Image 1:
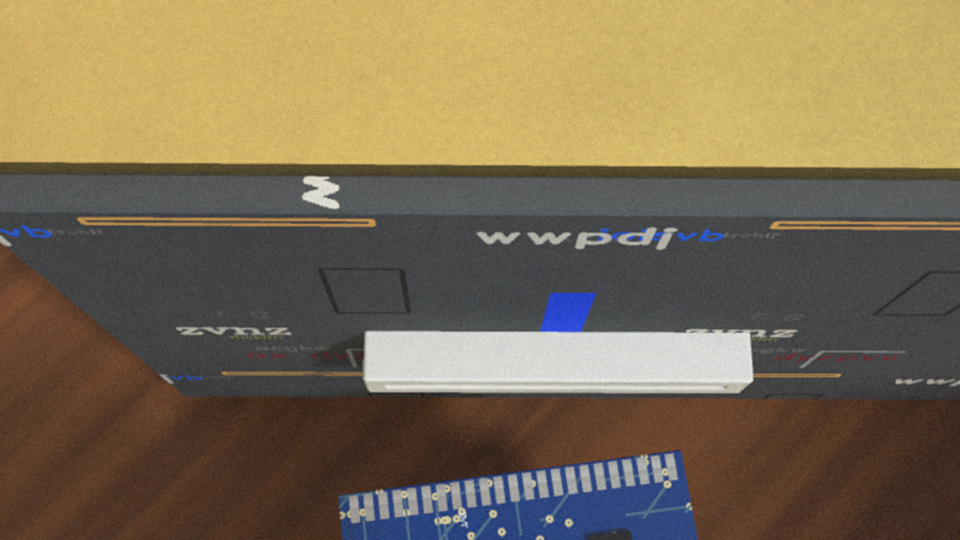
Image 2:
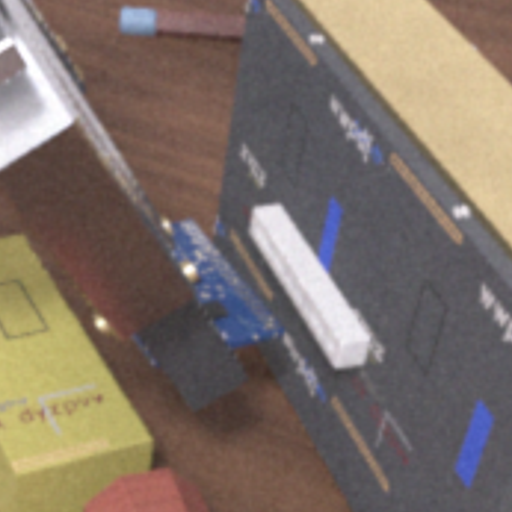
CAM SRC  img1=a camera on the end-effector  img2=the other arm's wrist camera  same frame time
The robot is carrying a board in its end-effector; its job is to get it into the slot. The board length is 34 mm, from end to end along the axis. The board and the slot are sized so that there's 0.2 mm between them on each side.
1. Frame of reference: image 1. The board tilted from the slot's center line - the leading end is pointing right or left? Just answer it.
Left
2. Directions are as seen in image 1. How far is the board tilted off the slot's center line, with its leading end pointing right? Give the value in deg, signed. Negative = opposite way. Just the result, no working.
-8
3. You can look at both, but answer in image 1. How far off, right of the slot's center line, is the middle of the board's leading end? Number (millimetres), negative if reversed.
-6.6
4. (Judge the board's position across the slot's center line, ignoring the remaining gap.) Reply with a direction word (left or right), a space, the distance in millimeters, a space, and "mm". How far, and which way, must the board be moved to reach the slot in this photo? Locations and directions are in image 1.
right 6.6 mm
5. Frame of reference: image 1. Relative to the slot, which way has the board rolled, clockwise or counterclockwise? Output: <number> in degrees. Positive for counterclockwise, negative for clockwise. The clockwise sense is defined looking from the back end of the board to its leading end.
+1
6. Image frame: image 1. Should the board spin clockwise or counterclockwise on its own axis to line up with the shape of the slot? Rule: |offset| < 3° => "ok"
ok
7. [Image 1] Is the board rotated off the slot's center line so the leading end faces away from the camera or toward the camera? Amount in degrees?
Toward, 1°
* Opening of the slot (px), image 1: (556, 387)
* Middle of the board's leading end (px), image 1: (510, 472)
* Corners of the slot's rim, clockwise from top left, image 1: (387, 385), (725, 386), (722, 389), (388, 388)
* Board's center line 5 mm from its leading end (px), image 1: (515, 509)
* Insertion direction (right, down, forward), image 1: [0.00, -0.95, 0.31]
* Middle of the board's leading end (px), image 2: (236, 274)
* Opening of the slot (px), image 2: (292, 284)
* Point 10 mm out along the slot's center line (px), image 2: (254, 289)
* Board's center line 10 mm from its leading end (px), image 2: (199, 282)
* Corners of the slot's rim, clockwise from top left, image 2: (256, 224), (333, 344), (332, 350), (255, 230)
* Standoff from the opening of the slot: 12.1 mm
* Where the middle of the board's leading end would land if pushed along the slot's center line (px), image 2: (282, 267)
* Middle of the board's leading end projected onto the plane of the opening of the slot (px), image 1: (509, 387)
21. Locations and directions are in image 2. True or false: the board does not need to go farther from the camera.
True
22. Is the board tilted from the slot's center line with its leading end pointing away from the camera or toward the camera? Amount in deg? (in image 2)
Away, 6°
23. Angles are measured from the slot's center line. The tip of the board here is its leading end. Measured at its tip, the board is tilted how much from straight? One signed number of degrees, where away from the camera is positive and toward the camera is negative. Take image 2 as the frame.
+6°
